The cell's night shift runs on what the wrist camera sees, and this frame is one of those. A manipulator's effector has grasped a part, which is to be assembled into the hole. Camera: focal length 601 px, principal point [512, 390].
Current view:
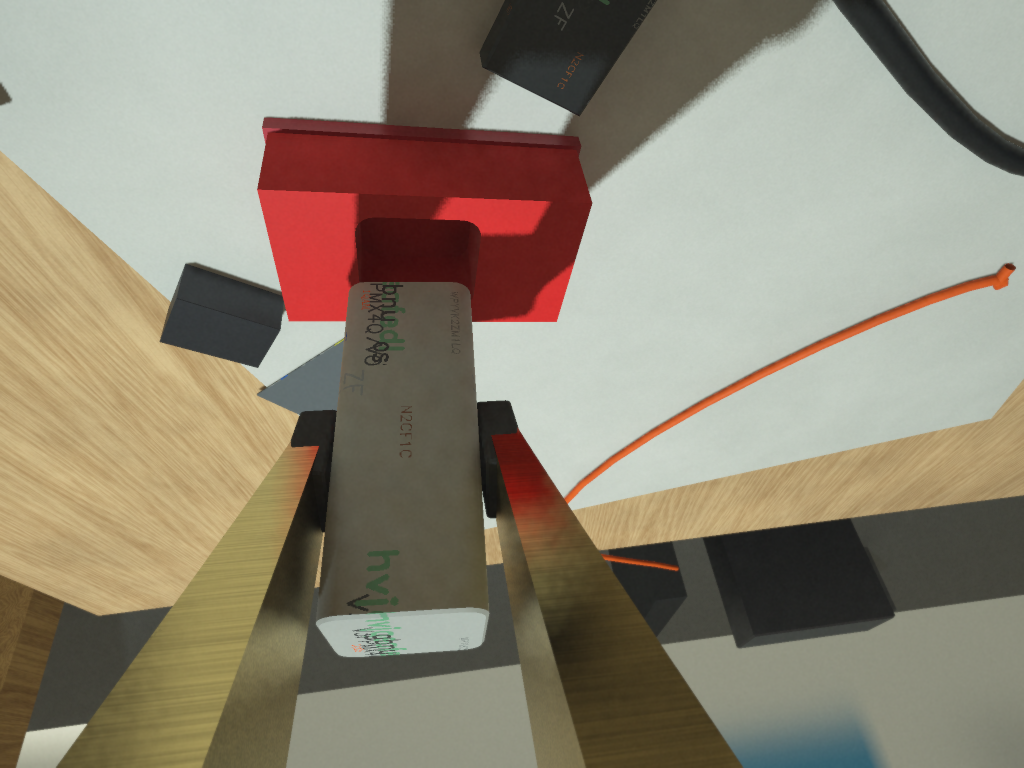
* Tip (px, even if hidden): [412, 321]
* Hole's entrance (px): [418, 266]
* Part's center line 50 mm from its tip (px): [409, 509]
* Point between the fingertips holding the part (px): [409, 432]
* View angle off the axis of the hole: 44 deg
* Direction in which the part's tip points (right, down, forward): [-0.08, -0.82, 0.57]
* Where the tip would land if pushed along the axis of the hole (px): [411, 290]
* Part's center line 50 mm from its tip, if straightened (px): [419, 509]
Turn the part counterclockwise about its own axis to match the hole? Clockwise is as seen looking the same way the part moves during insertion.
No
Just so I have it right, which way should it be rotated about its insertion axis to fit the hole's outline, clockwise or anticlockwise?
Clockwise
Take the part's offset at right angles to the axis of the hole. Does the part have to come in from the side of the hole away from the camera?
Yes
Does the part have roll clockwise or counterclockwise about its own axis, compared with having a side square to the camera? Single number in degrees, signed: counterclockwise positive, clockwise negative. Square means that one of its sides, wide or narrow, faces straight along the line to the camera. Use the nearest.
+4
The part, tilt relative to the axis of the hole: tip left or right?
Right
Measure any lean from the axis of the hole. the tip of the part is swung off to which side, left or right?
right
